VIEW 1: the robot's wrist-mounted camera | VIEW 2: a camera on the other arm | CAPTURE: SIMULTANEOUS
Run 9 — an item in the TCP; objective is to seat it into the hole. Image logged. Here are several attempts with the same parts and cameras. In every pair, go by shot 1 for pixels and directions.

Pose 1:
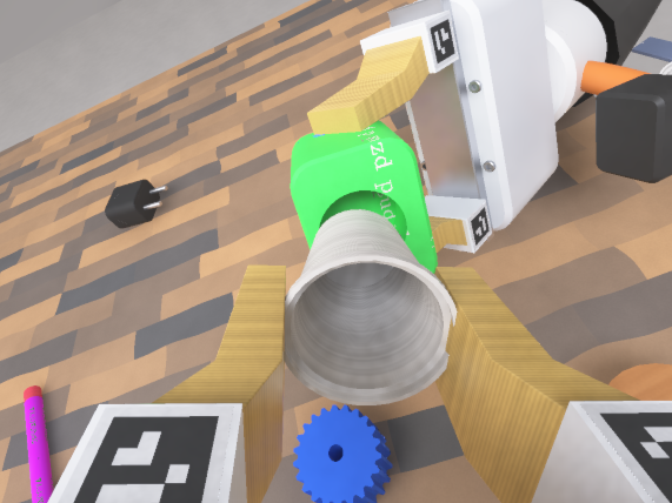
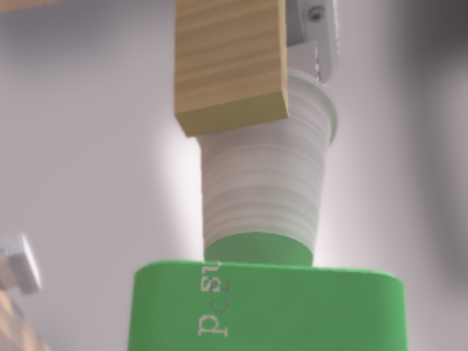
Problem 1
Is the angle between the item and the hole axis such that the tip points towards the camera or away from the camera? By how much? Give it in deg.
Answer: away, 2°

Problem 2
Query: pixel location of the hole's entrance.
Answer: (362,232)

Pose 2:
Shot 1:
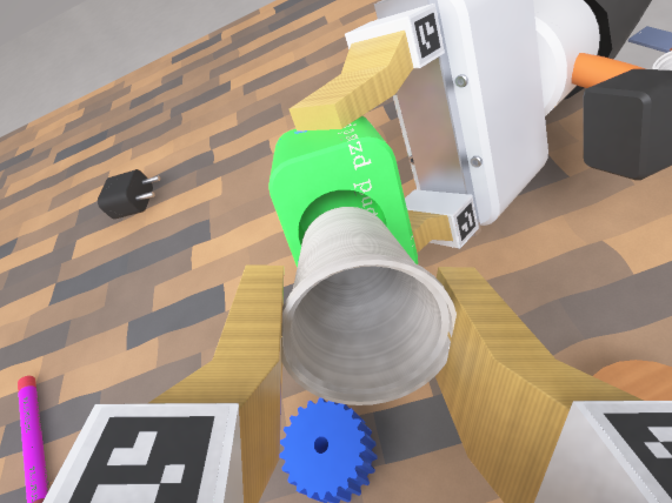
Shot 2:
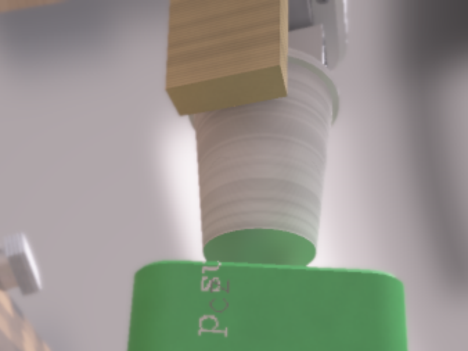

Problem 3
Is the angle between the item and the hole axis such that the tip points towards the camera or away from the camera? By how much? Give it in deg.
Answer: 0°

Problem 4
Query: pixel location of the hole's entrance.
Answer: (342,231)

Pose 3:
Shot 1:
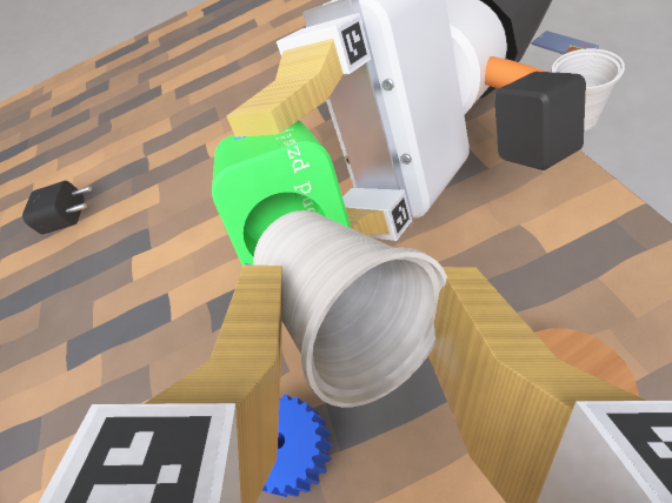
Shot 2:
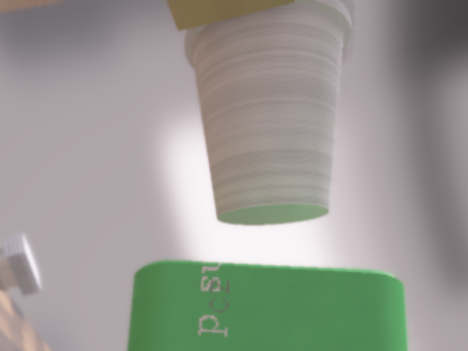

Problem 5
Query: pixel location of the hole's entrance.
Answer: (286,232)

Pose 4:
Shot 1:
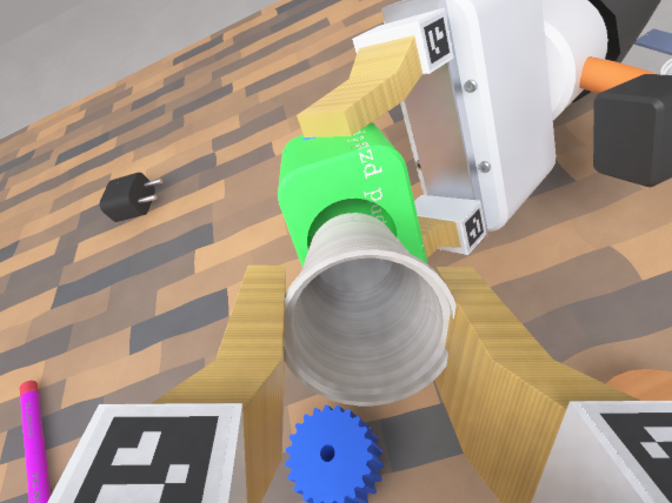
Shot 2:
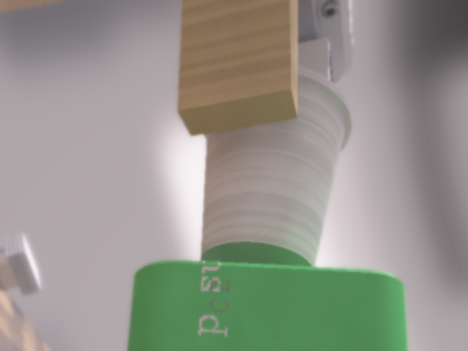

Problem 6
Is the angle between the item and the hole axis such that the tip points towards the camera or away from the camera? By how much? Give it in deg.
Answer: away, 6°

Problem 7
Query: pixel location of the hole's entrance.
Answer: (352,240)
